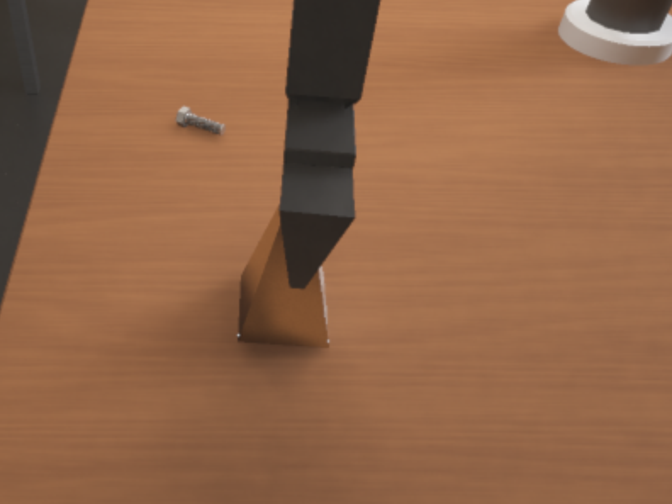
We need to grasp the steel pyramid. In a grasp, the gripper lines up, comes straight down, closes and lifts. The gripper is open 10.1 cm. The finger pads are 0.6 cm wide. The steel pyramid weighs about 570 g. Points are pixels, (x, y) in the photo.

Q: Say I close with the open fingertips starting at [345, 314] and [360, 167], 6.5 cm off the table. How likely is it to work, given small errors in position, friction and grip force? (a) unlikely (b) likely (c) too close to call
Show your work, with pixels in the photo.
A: Way in: clear.
Between the pads: nothing. They close 1.5 cm to the side of it.
Answer: a
